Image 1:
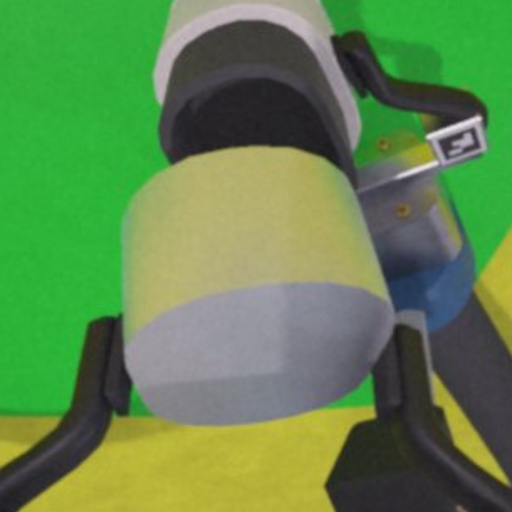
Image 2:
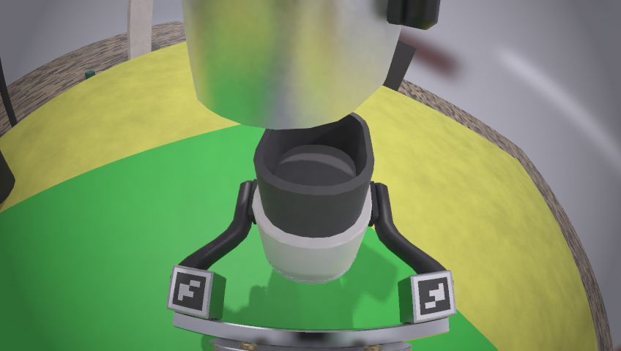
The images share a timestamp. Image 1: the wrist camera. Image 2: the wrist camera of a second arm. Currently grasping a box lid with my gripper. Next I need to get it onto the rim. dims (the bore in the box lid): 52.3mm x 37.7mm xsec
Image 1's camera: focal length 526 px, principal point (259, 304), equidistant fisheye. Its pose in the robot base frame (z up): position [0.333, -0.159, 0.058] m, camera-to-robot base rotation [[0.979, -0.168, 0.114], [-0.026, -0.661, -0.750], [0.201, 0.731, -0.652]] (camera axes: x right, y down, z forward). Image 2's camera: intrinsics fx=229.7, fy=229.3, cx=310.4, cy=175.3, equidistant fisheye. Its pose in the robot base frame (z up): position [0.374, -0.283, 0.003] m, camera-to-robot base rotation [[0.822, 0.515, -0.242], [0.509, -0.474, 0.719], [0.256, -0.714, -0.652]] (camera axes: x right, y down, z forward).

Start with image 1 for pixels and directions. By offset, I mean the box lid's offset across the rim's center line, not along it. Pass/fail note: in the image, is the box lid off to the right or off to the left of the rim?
Off to the left
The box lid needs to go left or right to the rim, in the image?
Right
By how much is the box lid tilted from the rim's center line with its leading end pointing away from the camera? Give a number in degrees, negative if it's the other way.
-3.8
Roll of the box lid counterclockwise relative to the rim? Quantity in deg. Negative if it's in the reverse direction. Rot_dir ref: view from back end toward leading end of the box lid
-27.5
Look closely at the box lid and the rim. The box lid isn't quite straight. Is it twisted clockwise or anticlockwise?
clockwise
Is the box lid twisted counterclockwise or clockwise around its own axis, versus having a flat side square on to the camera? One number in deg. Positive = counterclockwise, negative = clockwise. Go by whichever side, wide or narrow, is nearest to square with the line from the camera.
-5.2
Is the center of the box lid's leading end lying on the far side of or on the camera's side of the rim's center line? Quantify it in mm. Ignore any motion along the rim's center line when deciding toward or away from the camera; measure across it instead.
3.4 mm to the far side
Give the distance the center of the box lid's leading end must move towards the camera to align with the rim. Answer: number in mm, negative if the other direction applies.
+3.4
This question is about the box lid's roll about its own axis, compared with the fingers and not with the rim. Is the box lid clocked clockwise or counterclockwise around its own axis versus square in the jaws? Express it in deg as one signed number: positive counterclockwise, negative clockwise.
-0.4
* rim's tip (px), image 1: (262, 162)
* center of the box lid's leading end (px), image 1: (241, 255)
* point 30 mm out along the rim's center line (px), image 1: (265, 272)
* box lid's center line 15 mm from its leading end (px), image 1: (252, 324)
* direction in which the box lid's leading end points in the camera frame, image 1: [-0.15, -0.86, 0.49]
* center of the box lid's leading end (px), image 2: (299, 68)
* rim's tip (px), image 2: (316, 137)
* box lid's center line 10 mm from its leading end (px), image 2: (302, 34)
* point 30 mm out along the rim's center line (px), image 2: (321, 44)
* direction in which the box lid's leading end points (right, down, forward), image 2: [-0.10, 0.63, 0.77]
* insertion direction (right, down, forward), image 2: [-0.02, 0.73, 0.68]
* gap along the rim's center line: 23.2 mm
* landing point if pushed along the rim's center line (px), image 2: (299, 137)
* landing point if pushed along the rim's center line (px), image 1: (242, 174)
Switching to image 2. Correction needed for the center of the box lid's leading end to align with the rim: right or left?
right
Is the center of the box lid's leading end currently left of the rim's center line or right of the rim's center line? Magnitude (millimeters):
5.6 mm left
